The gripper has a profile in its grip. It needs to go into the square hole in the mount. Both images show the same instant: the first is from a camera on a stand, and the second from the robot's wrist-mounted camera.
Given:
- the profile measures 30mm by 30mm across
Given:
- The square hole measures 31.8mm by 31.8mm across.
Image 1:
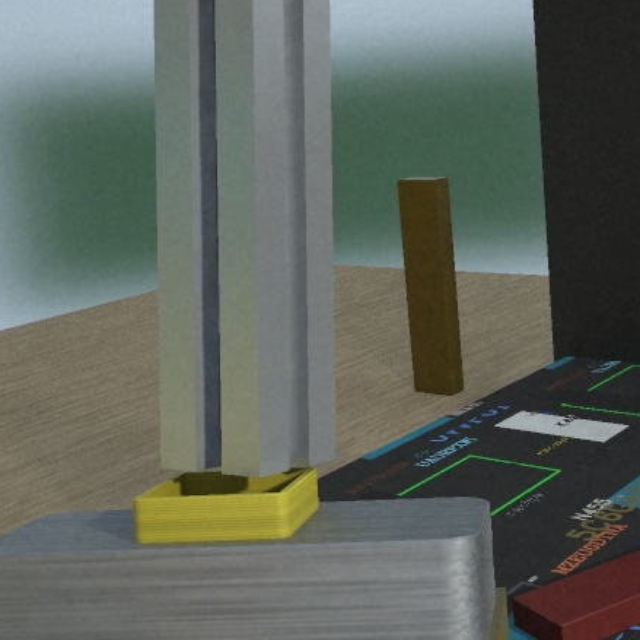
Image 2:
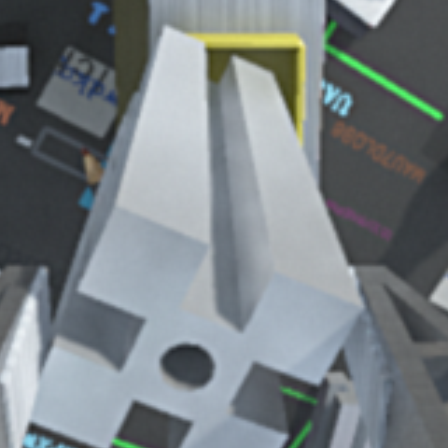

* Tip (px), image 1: (250, 463)
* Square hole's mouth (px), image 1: (229, 482)
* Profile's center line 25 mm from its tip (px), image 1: (248, 360)
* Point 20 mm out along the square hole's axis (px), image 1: (223, 396)
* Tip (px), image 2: (194, 101)
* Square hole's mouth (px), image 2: (236, 107)
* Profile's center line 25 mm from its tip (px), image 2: (193, 126)
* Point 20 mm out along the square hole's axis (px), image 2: (240, 130)
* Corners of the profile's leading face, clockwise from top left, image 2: (164, 25), (271, 73), (223, 174), (118, 129)
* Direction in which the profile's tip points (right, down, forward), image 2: [0.01, -0.27, 0.96]
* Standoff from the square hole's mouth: 2.4 mm
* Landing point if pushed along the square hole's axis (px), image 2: (194, 98)
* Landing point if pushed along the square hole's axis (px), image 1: (250, 473)
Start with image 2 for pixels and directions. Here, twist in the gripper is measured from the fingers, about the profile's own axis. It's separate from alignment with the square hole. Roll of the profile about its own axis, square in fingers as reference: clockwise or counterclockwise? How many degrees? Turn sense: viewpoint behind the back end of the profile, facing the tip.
24° clockwise
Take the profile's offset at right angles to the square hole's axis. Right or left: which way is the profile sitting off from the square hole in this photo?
left
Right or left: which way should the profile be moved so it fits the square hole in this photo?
right
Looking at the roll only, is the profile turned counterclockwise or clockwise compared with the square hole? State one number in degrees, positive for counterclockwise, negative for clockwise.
-24
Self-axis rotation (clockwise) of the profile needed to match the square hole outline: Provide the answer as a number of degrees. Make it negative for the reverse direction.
-24
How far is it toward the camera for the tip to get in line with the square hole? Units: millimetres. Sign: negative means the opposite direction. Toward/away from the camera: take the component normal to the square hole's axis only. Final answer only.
-3.1
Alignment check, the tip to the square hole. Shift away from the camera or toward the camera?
Away
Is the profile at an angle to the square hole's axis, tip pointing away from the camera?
Yes
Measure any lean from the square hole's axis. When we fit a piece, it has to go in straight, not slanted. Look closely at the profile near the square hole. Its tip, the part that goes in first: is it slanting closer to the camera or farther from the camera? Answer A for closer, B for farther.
B
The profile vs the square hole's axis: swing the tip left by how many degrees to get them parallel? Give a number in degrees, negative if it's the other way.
0
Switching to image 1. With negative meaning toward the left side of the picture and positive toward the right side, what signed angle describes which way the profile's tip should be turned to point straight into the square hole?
+3°
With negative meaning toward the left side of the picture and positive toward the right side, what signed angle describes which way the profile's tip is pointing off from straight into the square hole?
-3°
